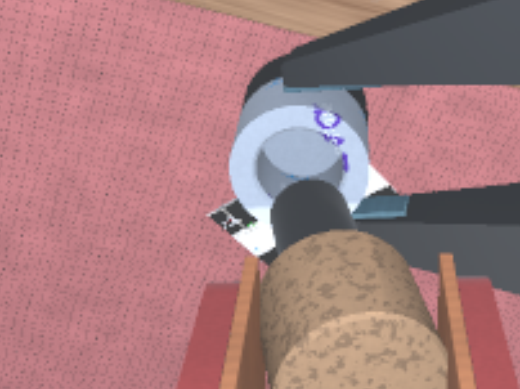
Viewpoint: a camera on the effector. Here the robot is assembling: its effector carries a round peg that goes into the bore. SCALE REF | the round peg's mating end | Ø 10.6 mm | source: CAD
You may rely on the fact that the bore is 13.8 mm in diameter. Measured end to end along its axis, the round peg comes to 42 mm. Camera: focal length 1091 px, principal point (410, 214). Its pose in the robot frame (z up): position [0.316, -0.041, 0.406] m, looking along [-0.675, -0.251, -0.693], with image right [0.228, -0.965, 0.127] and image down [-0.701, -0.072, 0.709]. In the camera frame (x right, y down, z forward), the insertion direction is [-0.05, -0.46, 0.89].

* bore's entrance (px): (299, 171)
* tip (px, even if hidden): (308, 210)
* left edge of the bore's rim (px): (255, 167)
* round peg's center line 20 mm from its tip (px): (330, 284)
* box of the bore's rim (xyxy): [255, 130, 343, 210]
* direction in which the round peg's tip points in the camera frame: [-0.22, -0.45, 0.87]
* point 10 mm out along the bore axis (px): (296, 199)
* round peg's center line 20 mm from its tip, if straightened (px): (302, 286)
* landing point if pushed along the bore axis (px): (313, 141)
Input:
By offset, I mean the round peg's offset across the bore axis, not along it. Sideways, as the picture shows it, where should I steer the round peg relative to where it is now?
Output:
Further left
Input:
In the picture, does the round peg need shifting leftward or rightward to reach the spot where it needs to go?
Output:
It needs shifting leftward.
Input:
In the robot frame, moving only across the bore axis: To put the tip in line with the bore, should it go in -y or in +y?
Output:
+y
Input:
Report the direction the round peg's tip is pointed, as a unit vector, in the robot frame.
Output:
[-0.32, 0.03, -0.95]
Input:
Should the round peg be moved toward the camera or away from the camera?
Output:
away from the camera
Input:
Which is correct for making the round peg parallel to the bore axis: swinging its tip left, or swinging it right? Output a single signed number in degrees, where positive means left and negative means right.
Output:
-10
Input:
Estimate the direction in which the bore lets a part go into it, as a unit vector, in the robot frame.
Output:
[-0.29, -0.14, -0.95]
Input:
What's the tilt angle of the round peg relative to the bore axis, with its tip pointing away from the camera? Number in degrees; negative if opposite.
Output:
1
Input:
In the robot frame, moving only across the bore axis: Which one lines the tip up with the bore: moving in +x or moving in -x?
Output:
-x
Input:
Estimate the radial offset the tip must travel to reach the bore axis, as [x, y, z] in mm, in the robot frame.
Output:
[-5.2, 1.4, 1.4]
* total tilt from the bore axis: 10°
